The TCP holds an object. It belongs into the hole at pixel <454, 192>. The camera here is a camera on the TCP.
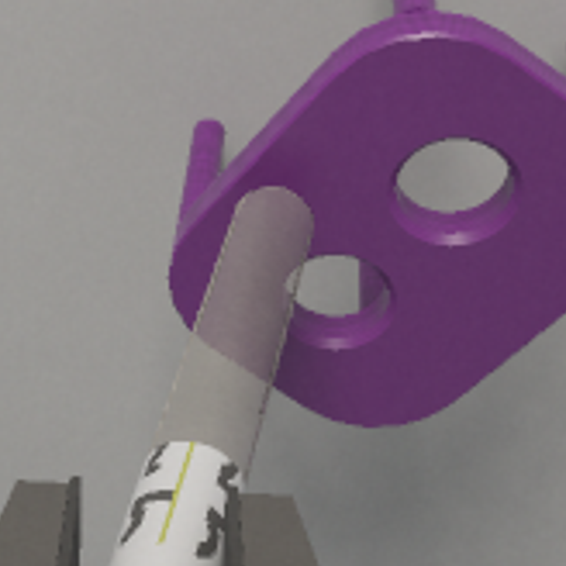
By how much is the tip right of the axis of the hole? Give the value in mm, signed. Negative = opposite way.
-21.0

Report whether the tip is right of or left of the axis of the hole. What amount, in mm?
left, 21.0 mm

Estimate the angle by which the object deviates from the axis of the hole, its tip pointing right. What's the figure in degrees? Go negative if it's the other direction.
7
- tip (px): (275, 217)
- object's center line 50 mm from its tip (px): (186, 504)
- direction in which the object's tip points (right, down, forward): [0.31, -0.55, 0.77]
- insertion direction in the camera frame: [0.19, -0.57, 0.80]

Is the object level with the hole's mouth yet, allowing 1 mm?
no
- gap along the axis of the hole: 4.4 mm
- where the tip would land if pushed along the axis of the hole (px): (276, 197)
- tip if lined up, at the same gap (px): (456, 212)
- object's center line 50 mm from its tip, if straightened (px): (253, 516)
